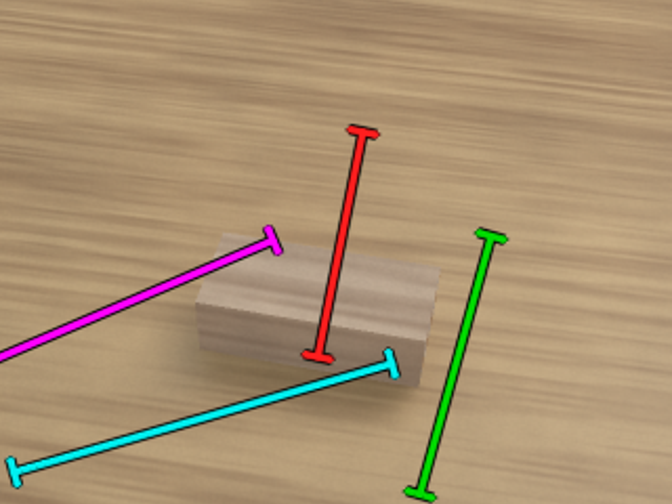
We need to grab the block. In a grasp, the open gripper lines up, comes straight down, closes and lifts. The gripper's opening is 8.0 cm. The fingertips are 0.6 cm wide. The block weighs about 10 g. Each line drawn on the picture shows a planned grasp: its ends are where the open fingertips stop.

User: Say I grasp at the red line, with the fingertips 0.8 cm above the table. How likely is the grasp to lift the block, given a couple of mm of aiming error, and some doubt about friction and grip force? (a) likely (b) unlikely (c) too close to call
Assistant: a
